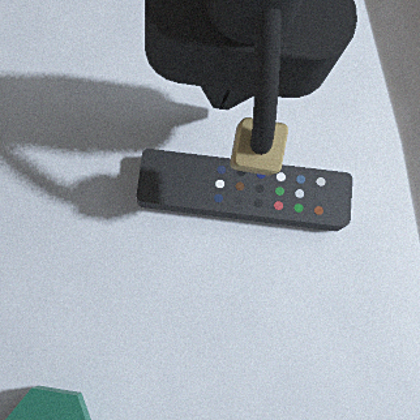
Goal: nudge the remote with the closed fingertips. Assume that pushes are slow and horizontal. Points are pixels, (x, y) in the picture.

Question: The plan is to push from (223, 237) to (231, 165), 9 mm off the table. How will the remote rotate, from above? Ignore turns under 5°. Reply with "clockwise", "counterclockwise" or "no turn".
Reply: clockwise
